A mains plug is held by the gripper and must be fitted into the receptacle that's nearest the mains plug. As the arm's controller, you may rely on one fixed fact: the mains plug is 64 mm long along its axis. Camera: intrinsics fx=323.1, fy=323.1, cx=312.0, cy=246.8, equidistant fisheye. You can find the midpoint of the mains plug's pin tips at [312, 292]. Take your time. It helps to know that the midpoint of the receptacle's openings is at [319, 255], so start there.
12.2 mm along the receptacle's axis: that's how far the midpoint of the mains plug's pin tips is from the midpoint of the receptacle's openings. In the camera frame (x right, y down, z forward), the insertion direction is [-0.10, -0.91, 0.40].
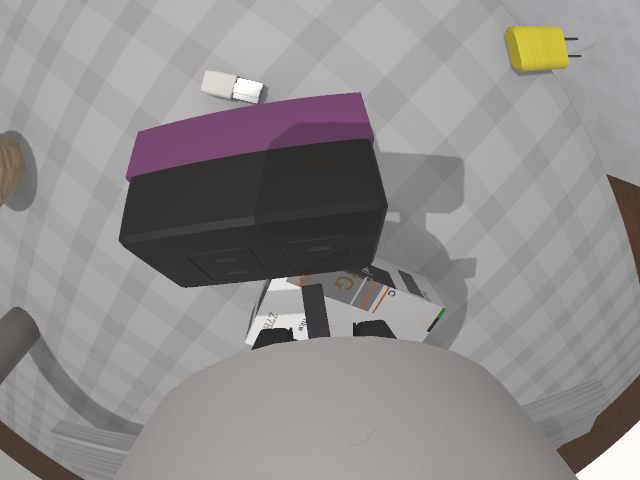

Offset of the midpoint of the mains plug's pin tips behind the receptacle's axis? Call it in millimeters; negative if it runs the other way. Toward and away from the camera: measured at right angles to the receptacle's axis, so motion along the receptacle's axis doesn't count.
0
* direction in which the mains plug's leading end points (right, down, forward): [-0.14, -0.87, 0.48]
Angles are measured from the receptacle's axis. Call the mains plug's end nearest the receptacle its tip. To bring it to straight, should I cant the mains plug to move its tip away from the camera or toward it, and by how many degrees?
Tip toward the camera, 5.0°
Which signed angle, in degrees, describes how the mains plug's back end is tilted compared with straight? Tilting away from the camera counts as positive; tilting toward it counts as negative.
-5.0°
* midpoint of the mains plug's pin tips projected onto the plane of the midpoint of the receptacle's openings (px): [309, 257]
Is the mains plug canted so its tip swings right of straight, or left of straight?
Left
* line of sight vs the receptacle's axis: 68.1 degrees
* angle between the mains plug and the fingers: 49.0 degrees
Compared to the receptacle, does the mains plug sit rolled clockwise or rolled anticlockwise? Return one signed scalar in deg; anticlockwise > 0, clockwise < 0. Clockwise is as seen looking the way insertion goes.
-1.9
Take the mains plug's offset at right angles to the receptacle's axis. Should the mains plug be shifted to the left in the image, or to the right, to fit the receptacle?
It should be shifted to the right.
